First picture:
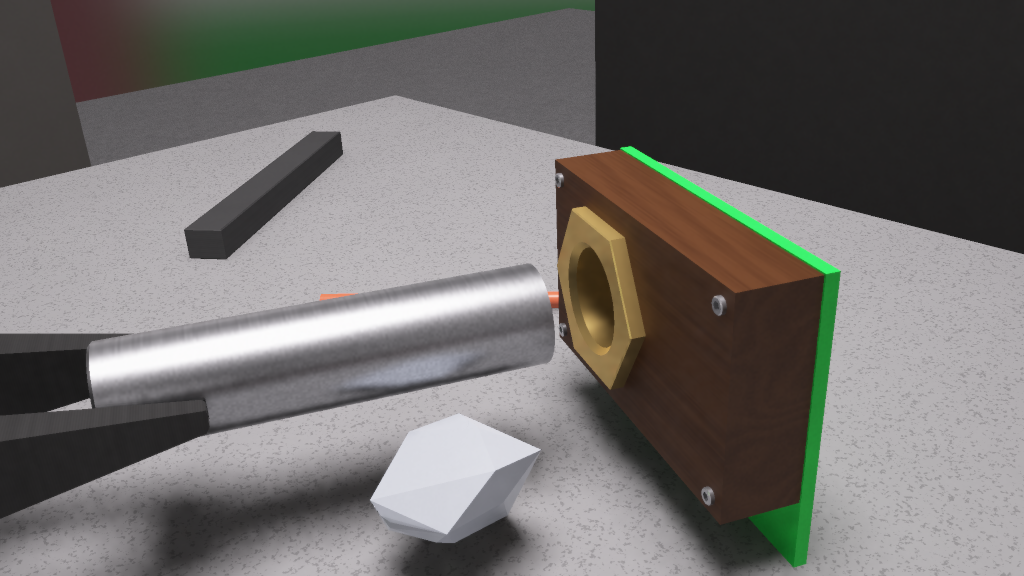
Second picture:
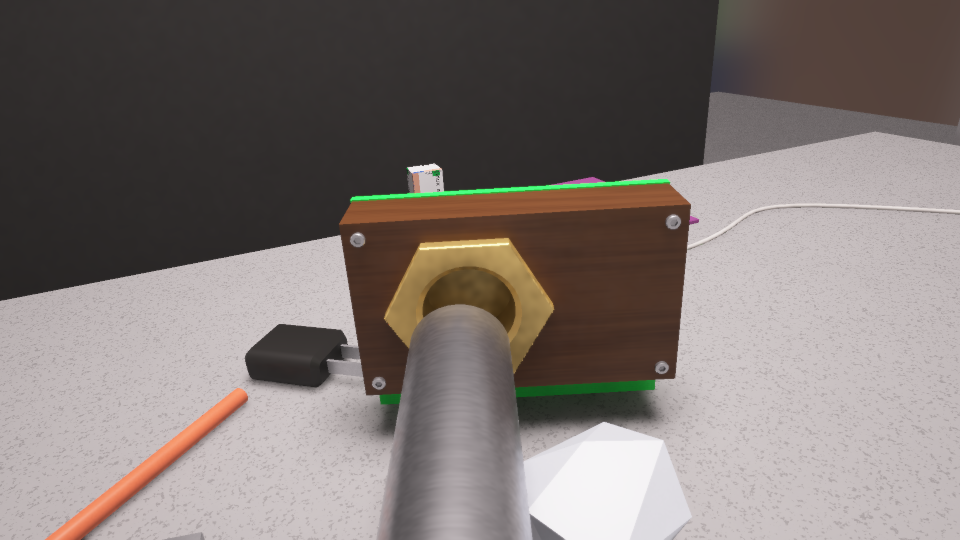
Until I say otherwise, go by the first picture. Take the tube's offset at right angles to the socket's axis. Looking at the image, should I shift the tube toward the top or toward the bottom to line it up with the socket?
Shift it toward the top of the image.

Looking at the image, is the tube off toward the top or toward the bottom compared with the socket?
It's off toward the bottom of the image.

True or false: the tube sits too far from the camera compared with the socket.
True
